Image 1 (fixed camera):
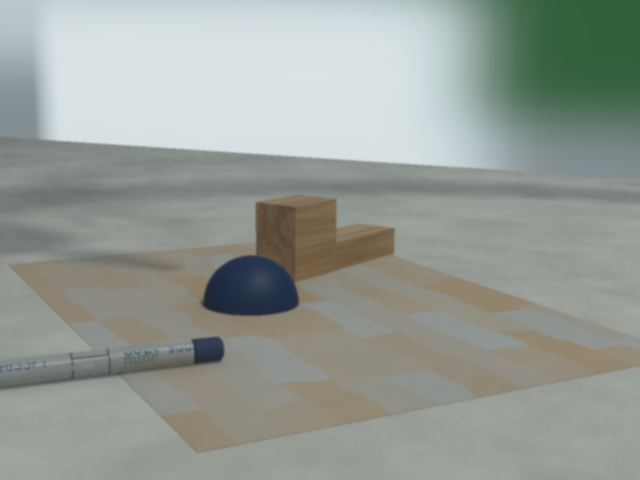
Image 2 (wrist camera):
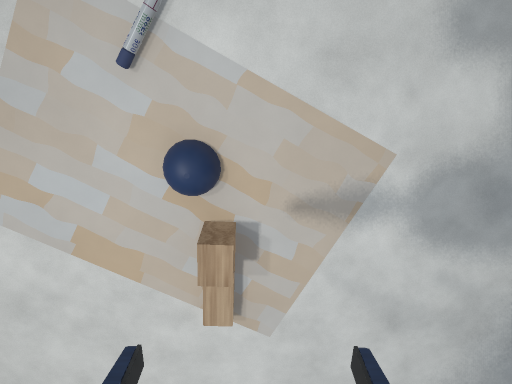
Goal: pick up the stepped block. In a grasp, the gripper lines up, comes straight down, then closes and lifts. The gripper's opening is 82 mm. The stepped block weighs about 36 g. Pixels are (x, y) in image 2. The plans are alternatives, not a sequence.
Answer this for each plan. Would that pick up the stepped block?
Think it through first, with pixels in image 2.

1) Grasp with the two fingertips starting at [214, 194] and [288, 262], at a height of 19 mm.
Way in: clear.
Between the pads: nothing. They close 6 mm to the side of it.
Answer: No

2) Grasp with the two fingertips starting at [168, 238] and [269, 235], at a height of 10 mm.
Way in: clear.
The fingers overlap it by 29 mm from their tips.
Width at the pads: 26 mm
Once gripped, the pads press on it head-on.
Weight: about 36 g
Center of mass: [218, 269], 28 mm horizontally from the middle of where it's gripped
The pads can hold that.
Answer: Yes

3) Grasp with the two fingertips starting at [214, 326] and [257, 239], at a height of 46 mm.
Way in: clear.
Between the pads: nothing. They close 7 mm short of it.
Answer: No

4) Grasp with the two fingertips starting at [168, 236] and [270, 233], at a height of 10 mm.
Way in: clear.
The fingers overlap it by 29 mm from their tips.
Width at the pads: 26 mm
Once gripped, the pads press on it about 5° from head-on.
Weight: about 36 g
Center of mass: [218, 269], 29 mm horizontally from the middle of where it's gripped
The pads can hold that.
Answer: Yes

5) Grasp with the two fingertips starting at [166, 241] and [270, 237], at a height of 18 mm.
Way in: clear.
The fingers overlap it by 21 mm from their tips.
Width at the pads: 26 mm
Once gripped, the pads press on it head-on.
Weight: about 36 g
Center of mass: [218, 269], 30 mm horizontally from the middle of where it's gripped
The pads can hold that.
Answer: Yes

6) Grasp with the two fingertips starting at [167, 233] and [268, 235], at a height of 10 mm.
Way in: clear.
The fingers overlap it by 29 mm from their tips.
Width at the pads: 26 mm
Once gripped, the pads press on it head-on.
Weight: about 36 g
Center of mass: [218, 269], 30 mm horizontally from the middle of where it's gripped
The pads can hold that.
Answer: Yes
